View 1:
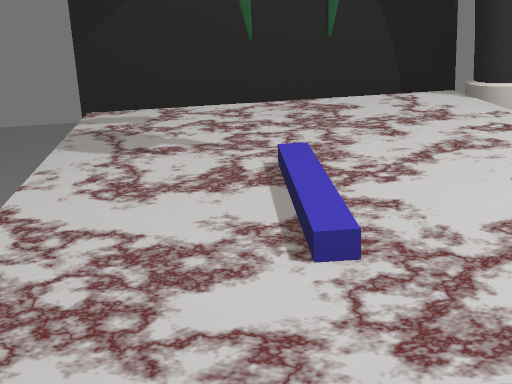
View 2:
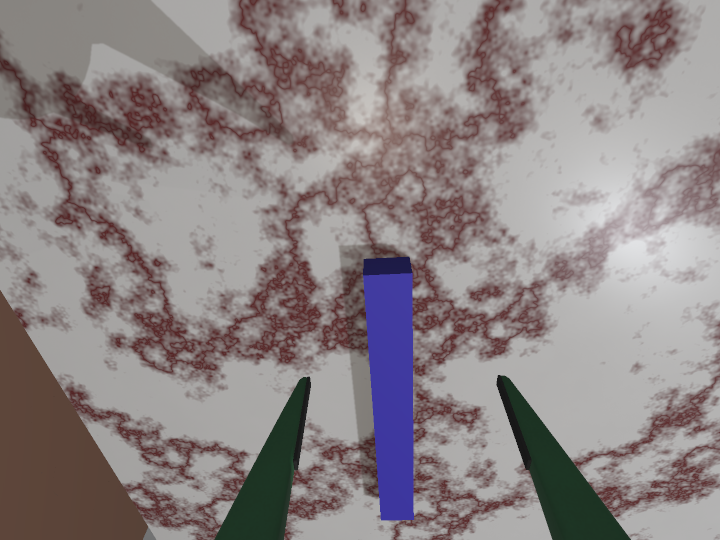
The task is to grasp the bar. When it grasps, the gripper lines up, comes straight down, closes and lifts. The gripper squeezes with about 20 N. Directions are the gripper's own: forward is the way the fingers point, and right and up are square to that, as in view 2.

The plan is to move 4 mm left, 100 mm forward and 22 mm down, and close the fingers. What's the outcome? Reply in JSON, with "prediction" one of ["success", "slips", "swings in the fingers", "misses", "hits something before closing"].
{"prediction": "success"}

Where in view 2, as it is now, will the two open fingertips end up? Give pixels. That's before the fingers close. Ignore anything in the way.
(327, 282) and (440, 280)

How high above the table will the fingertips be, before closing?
9 mm
